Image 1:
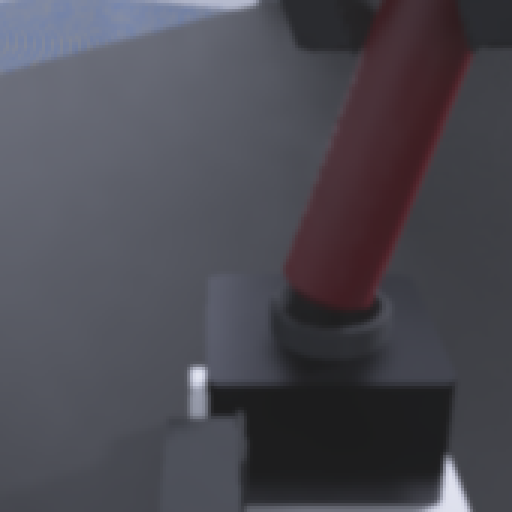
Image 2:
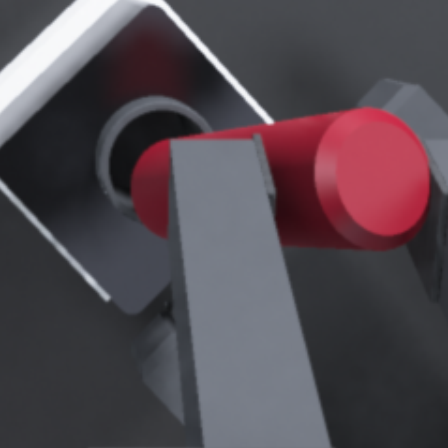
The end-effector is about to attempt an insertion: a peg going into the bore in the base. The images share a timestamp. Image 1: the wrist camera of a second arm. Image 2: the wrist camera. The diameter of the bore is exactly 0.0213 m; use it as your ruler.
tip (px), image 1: [323, 293]
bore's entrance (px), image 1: [329, 302]
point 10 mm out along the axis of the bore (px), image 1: [332, 258]
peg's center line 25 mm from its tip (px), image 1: [368, 179]
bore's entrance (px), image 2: [161, 163]
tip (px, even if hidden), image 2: [171, 189]
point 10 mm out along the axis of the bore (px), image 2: [172, 175]
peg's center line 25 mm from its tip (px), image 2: [229, 186]
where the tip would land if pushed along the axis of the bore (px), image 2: [167, 184]
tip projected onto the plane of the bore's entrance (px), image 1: [323, 311]
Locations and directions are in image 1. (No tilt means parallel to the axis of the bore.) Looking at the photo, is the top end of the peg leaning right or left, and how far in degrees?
Right, 17°
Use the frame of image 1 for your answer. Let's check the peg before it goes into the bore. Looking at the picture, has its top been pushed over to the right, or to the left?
Right
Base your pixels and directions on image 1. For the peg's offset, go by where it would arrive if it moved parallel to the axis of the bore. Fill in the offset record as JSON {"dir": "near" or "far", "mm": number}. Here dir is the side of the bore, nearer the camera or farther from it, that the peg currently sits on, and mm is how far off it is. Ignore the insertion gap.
{"dir": "near", "mm": 4}
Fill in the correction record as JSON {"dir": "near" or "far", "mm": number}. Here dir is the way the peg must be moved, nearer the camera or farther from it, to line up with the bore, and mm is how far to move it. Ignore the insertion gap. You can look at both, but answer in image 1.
{"dir": "far", "mm": 4}
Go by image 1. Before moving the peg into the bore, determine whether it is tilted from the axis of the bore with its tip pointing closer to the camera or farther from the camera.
closer
